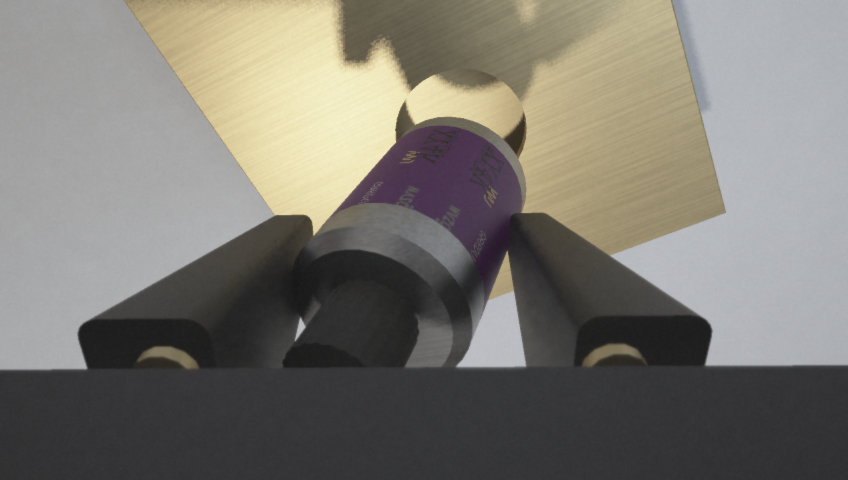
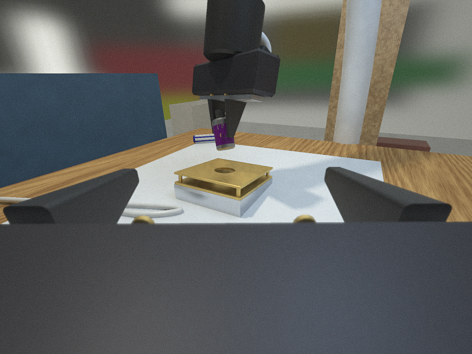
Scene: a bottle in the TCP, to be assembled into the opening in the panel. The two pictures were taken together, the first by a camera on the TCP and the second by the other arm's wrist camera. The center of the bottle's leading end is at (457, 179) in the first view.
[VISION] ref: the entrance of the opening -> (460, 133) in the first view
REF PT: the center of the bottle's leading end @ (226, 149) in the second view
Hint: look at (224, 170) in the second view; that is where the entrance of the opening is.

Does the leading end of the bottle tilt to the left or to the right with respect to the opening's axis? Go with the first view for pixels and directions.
Right
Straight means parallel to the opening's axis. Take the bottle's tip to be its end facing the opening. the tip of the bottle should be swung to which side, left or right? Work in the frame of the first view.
left
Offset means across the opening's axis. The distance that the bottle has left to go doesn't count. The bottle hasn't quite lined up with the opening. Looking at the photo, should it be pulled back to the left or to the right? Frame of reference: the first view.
It should be pulled back to the right.
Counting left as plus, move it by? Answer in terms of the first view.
-1.5 mm
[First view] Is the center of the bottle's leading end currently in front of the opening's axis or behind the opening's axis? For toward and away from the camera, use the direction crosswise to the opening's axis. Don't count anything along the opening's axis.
In front
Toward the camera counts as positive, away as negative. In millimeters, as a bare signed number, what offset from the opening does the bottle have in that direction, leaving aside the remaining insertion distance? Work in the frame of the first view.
3.0
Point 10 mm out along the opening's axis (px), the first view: (462, 152)
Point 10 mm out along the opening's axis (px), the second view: (224, 163)
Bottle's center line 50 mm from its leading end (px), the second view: (220, 112)
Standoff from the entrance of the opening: 28.0 mm
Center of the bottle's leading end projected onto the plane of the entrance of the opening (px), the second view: (225, 169)
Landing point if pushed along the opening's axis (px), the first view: (452, 122)
